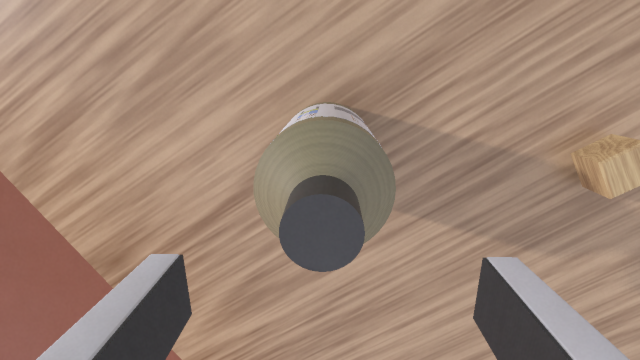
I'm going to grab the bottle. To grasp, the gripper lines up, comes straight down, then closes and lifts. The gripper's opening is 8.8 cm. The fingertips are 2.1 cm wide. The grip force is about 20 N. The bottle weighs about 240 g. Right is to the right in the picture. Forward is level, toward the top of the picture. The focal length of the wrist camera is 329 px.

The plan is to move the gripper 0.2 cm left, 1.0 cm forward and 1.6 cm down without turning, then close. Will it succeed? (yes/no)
yes

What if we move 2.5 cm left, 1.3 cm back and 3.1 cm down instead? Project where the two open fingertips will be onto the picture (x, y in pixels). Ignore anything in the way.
[164, 265] and [378, 267]

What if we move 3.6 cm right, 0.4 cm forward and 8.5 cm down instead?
[315, 185] and [478, 185]
